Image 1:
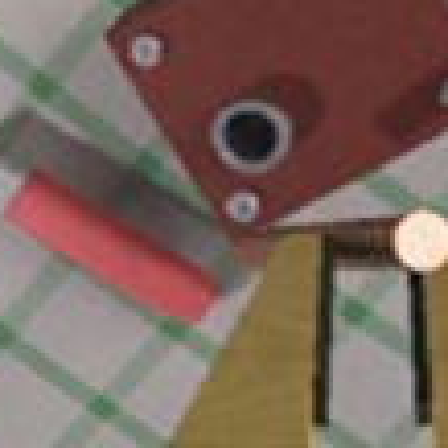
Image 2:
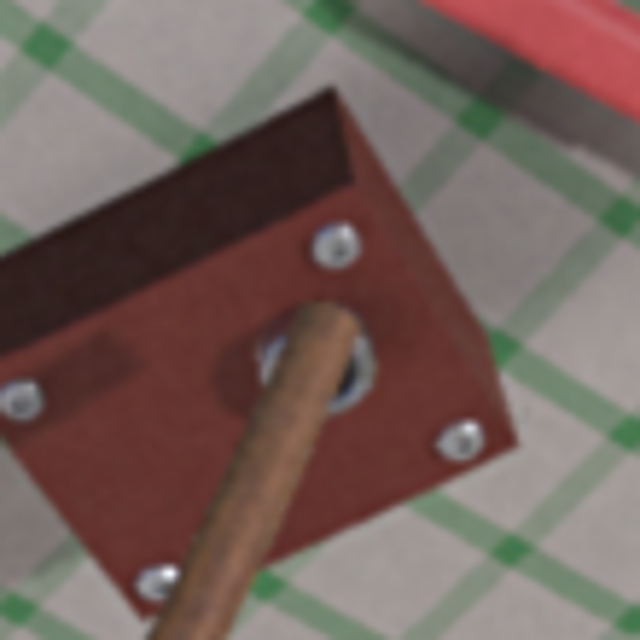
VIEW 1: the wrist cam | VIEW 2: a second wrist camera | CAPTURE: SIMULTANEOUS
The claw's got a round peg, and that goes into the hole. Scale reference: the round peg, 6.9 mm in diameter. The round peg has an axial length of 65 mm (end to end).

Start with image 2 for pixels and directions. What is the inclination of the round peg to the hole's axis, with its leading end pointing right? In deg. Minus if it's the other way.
26
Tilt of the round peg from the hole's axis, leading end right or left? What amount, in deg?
Right, 26 degrees
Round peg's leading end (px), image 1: [248, 248]
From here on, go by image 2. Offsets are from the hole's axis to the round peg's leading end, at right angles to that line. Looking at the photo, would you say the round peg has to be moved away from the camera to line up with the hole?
Yes
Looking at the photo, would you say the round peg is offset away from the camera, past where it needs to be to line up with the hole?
No
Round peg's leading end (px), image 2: [328, 323]
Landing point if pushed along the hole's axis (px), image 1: [255, 220]
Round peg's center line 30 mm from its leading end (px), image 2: [224, 556]
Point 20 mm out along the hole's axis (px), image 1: [240, 174]
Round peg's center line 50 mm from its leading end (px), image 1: [373, 243]
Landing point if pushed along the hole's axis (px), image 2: [317, 259]
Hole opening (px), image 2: [318, 372]
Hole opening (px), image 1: [250, 137]
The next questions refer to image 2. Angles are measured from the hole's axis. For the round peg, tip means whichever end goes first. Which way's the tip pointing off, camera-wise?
Toward the camera.
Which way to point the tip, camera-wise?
Away from the camera.
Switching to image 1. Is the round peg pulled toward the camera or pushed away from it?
pushed
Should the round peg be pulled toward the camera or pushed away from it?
pulled
